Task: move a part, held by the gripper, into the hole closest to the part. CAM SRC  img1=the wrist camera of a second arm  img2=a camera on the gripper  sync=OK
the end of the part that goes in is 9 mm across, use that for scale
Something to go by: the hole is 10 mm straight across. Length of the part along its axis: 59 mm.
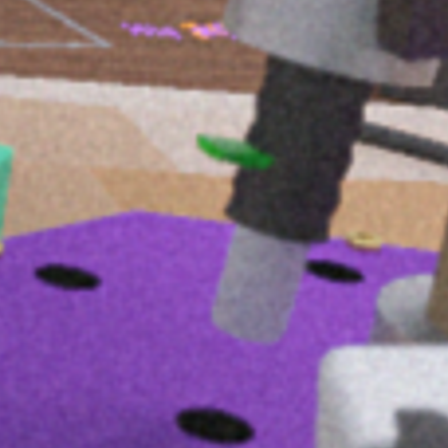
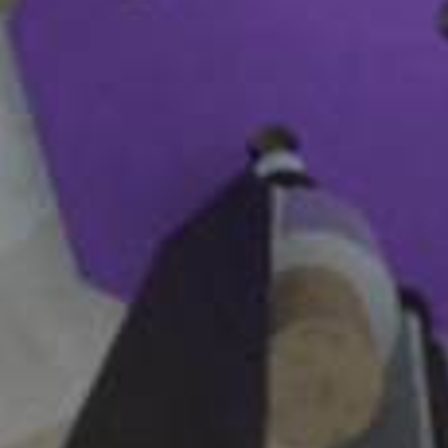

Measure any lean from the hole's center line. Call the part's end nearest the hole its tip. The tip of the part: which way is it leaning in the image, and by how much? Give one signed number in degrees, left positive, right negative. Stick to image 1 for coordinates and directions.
4.4°
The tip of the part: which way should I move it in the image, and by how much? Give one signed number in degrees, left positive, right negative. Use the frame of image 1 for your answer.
-4.4°
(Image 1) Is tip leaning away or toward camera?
toward
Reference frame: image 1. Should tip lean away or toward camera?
away
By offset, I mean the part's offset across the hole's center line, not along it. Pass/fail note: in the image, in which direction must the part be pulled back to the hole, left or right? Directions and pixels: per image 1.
Left
